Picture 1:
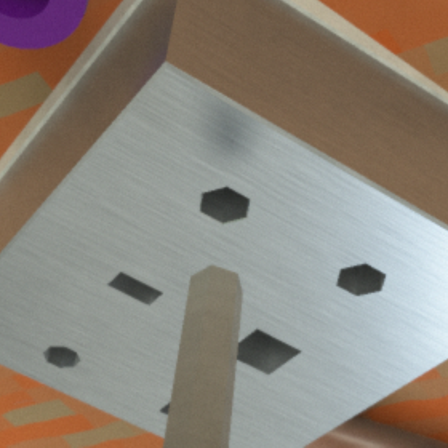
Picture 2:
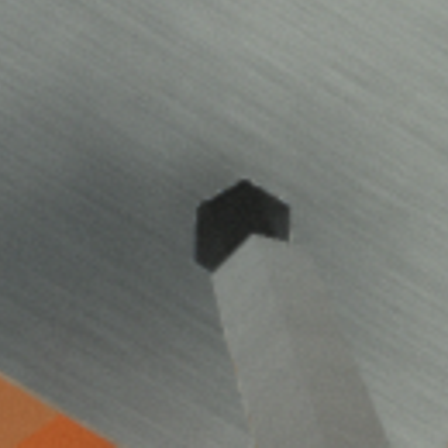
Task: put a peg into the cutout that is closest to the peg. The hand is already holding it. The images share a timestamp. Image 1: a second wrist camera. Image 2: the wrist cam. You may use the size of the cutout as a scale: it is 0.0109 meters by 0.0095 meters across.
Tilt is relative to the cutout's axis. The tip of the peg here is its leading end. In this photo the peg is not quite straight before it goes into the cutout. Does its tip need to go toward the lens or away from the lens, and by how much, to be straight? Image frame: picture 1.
Toward the lens, 7°
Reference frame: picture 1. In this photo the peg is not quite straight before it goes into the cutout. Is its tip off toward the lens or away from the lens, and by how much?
Away from the lens, 7°
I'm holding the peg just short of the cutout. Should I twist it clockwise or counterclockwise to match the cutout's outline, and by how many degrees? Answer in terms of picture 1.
Clockwise, 16 degrees.
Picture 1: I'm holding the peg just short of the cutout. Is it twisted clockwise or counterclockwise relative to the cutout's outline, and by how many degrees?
Counterclockwise, 16 degrees.
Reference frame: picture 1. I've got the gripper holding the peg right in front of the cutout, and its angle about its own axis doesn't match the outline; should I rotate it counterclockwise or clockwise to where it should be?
Rotate it 16° clockwise.
